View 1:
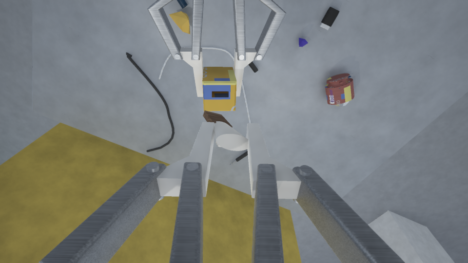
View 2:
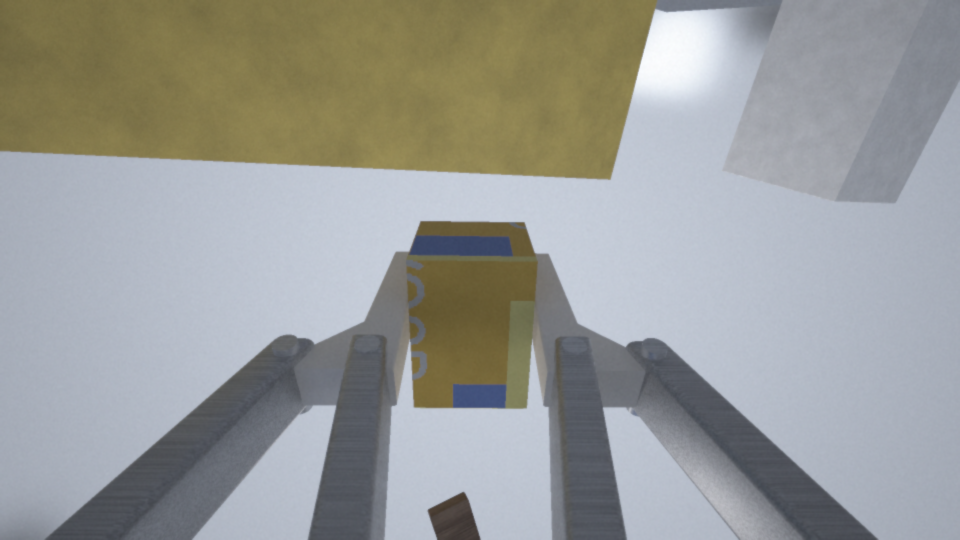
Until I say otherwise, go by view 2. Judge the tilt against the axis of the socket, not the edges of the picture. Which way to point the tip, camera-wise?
Toward the camera.
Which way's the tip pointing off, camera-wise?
Away from the camera.
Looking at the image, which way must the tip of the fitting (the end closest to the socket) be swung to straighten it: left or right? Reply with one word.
right
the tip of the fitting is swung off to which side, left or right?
left
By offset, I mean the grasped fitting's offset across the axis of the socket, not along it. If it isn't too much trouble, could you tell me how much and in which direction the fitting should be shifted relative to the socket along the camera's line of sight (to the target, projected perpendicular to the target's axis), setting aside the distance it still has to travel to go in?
3.2 mm away from the camera
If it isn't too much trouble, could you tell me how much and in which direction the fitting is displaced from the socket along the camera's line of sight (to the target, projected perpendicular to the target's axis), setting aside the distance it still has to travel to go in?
3.2 mm toward the camera
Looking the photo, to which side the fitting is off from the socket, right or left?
Left
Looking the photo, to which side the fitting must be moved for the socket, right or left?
Right
